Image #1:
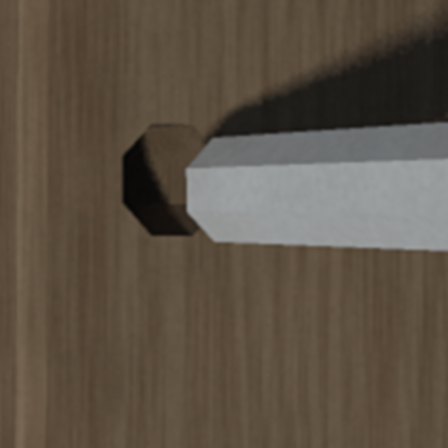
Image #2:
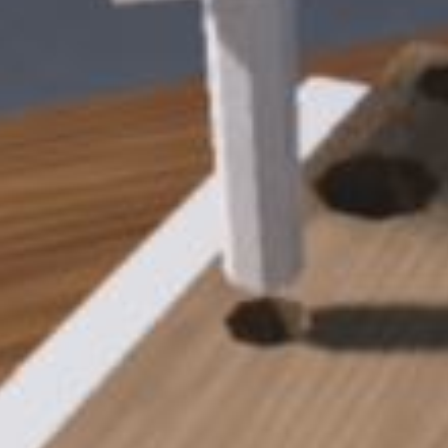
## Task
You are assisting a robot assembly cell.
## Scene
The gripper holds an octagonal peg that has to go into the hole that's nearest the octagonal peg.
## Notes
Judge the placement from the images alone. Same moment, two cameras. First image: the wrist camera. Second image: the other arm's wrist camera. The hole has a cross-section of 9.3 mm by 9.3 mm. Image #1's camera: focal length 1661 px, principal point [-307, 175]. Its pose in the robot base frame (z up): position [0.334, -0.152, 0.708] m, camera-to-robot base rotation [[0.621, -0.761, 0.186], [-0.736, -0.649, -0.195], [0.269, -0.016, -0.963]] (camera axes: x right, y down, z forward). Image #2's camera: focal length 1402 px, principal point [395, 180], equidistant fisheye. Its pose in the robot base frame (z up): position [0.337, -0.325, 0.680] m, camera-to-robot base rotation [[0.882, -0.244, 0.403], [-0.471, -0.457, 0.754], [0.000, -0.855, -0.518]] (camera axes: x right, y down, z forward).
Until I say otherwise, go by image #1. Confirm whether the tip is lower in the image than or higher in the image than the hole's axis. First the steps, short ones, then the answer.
Tip at [227, 189], hole at [172, 180]
Gap along the axis ≈ 7.2 mm
Pushed straight in, it lands at [177, 190]
Its miss has a component of 10.4 px toward the bottom of the picture
Scale that way ≈ 12.05 px/mm
Offset = 10.4 / 12.05 = 0.9 mm
Answer: Lower
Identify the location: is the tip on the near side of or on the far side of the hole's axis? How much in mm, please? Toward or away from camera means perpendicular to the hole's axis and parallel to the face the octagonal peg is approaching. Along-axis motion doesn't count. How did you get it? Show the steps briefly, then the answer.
Image #1: tip at [227, 189], hole at [172, 180]
Image #2: tip at [264, 273], hole at [267, 321]
Let g be the gap along the axis, d the offset away from image #1's camera, and s the offset downward in image #1
s ≈ 0.9 mm
In image #1 it looks 4.2 mm out along the axis: 0.53 g + 0.85 d = 4.2
In image #2 it looks 5.2 mm out along the axis: 0.8 g - 0.27 d - 0.53 s = 5.2
Solving: g = 7.2 mm, d = 0.4 mm
Answer: 0.4 mm to the far side
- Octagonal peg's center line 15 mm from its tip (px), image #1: [351, 188]
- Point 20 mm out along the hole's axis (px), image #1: [325, 176]
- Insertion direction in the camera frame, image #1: [-0.27, 0.02, 0.96]
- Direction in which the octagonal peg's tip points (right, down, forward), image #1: [-0.27, 0.02, 0.96]
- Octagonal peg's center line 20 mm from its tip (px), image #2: [255, 110]
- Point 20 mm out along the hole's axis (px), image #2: [258, 167]
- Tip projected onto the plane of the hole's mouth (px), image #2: [268, 326]
